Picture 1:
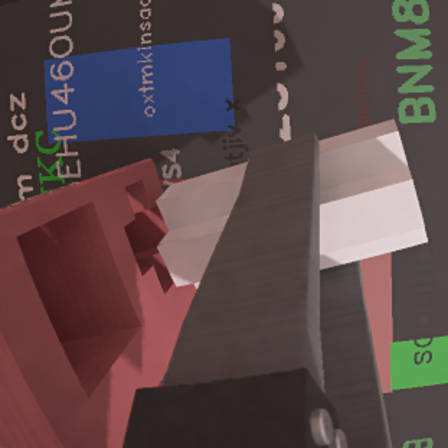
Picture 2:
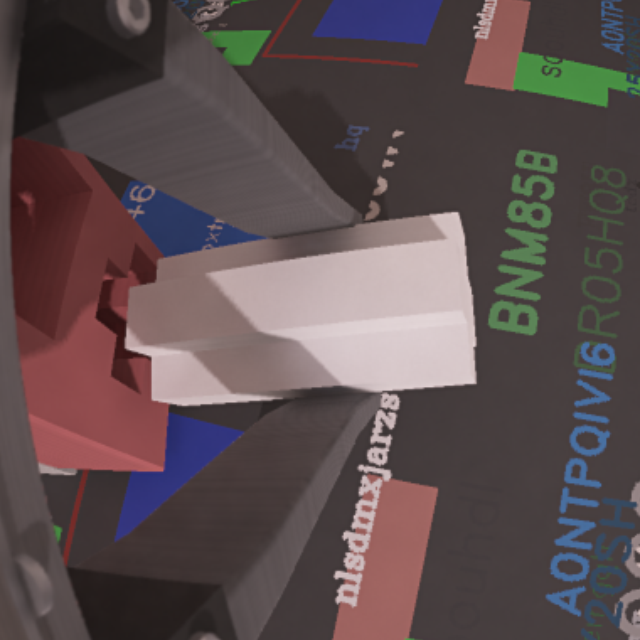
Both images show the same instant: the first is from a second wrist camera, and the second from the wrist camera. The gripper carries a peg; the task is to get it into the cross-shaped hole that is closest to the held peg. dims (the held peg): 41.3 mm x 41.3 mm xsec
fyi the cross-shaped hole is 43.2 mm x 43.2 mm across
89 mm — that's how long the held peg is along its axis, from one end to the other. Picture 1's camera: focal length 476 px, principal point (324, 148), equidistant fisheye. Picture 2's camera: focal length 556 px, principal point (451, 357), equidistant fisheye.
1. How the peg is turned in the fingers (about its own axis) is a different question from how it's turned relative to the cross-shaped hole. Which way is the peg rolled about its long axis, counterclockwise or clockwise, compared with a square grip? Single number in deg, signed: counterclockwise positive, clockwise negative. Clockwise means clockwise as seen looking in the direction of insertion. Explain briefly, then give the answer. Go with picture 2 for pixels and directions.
Across its tip, its midline runs from (168, 403) to (173, 267)
Square in the fingers, that would run from (178, 402) to (162, 264)
So it's rolled about 16° clockwise
Final answer: -16

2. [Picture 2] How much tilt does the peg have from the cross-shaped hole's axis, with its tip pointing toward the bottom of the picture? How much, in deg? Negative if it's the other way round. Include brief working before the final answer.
Tip at (169, 333)
50 mm back along its center line: (323, 314)
If it were straight, that would be at (330, 324)
The difference has a component of 10.8 px toward the top of the picture
At about 3.67 px/mm, that's 10.8 / 3.67 = 2.9 mm
Its rear end leans asin(2.9 / 50) = 3° that way, so its tip points toward the bottom of the picture
Final answer: 3

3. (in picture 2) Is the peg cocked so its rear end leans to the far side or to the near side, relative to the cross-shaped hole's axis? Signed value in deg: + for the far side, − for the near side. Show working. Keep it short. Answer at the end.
If it were straight, the peg would be seen about 63° from end-on
It's seen about 55° from end-on
Its rear end leans 63 - 55 = 8° to the near side, so its tip points to the far side
Final answer: -8

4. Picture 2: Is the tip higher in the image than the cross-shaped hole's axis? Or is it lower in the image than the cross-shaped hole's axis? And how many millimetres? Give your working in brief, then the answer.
Tip at (169, 333), cross-shaped hole at (136, 318)
Gap along the axis ≈ 12.3 mm
Pushed straight in, it lands at (135, 335)
Its miss has a component of 17.1 px toward the bottom of the picture
Scale that way ≈ 3.28 px/mm
Offset = 17.1 / 3.28 = 5.2 mm
Final answer: lower, 5.2 mm

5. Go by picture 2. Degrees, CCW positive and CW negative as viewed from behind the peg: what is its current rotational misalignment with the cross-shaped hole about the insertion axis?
10°

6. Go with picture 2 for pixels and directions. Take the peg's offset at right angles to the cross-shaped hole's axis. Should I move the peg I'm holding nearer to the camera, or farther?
I should move it farther.

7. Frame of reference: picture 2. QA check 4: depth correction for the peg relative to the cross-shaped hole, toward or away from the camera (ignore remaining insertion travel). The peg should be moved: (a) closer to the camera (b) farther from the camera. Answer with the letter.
b
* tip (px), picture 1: (185, 240)
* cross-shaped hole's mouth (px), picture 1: (152, 235)
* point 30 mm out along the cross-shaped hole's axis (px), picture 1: (222, 215)
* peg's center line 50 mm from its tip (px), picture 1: (306, 209)
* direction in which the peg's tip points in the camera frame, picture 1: [-0.95, 0.27, 0.14]
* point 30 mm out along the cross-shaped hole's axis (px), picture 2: (223, 312)
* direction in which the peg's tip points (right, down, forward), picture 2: [-0.99, 0.09, 0.10]
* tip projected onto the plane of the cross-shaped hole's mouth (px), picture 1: (157, 247)

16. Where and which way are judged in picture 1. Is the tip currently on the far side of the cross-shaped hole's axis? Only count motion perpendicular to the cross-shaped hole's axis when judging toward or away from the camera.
yes

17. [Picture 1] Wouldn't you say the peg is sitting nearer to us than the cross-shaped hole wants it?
No

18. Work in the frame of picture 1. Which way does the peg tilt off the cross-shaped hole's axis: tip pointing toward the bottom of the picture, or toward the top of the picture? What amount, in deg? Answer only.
up, 2°

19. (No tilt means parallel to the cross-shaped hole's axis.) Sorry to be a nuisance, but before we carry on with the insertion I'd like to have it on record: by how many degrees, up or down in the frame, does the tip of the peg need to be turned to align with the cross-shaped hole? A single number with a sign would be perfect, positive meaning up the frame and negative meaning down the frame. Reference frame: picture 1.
-2°

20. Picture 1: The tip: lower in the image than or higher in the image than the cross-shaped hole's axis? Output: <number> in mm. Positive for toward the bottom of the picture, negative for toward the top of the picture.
5.1

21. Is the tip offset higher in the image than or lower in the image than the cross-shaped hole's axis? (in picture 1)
lower
